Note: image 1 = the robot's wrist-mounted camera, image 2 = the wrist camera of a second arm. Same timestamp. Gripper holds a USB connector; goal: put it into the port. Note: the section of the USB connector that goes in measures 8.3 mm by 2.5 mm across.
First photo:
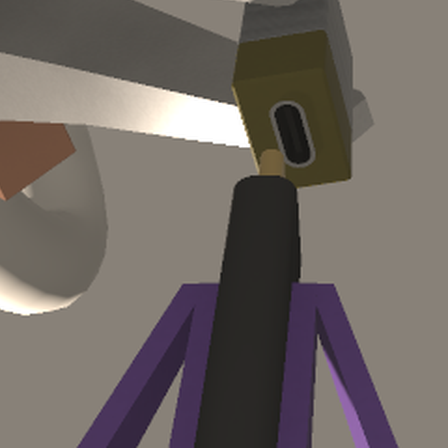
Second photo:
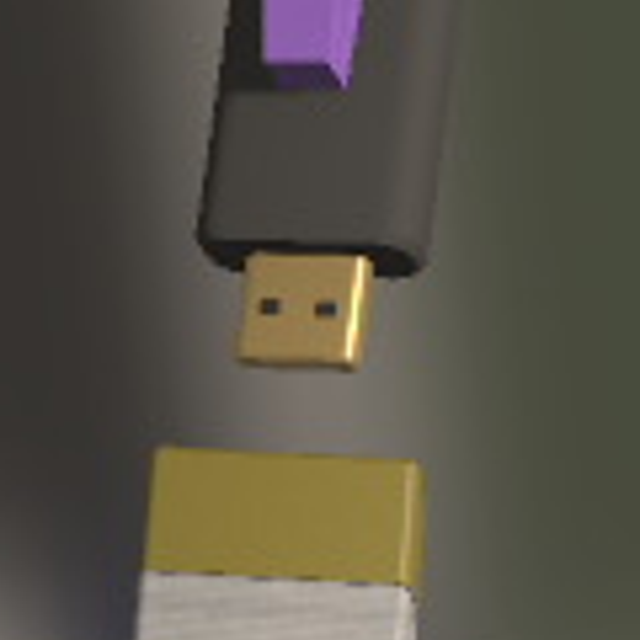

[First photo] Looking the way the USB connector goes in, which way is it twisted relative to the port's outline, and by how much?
Clockwise, 10°
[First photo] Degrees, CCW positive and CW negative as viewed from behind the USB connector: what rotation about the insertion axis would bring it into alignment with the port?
10°
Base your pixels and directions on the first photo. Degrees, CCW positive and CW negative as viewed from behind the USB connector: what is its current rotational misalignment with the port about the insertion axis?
-10°
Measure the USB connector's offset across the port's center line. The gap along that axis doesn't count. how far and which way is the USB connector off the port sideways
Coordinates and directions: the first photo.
1.7 mm left
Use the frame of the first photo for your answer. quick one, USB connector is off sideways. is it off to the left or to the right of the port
to the left
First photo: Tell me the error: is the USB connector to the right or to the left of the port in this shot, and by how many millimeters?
To the left, 1.7 millimeters
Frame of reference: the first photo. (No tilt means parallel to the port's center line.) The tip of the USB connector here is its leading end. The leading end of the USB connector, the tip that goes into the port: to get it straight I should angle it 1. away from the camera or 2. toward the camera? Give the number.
1
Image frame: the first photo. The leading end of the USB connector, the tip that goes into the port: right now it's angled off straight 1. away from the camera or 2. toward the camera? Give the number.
2
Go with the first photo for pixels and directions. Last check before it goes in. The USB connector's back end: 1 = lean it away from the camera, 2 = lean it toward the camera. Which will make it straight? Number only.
2
